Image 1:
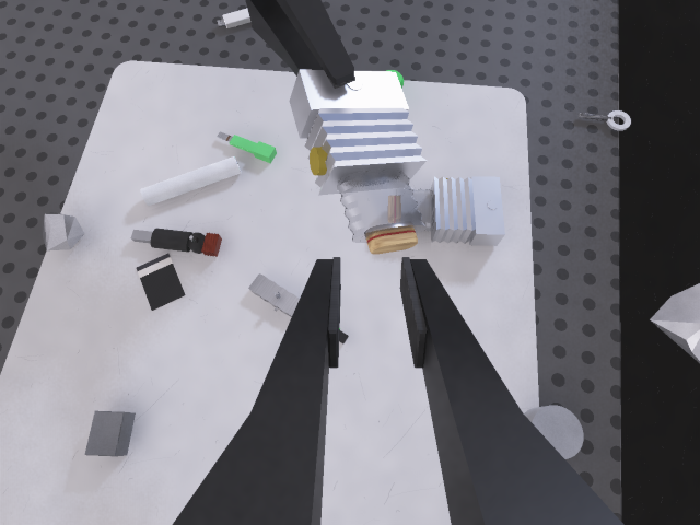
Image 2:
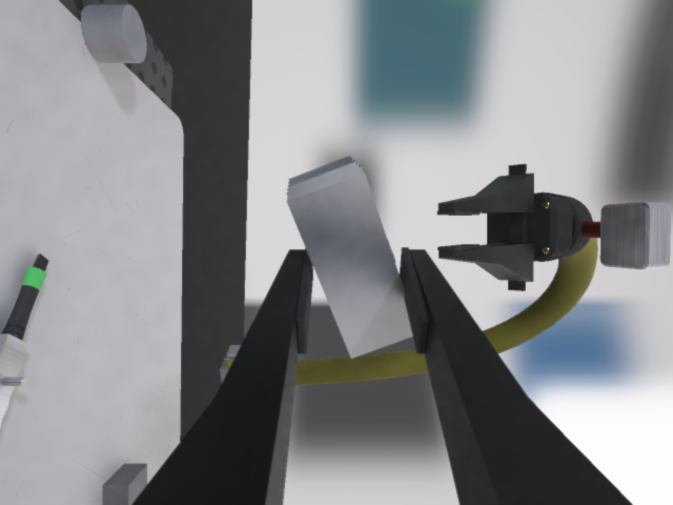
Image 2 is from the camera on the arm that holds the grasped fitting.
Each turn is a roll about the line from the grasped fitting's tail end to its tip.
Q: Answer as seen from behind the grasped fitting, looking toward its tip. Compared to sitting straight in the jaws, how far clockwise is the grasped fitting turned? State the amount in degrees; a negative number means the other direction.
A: -20
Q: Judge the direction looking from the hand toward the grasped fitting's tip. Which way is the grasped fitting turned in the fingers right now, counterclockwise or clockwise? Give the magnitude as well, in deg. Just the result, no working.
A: Counterclockwise, 20°
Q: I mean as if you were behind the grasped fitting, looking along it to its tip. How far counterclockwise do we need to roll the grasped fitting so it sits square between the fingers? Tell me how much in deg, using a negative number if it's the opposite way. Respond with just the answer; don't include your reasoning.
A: -20
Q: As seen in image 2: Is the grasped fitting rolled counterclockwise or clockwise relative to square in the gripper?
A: Counterclockwise
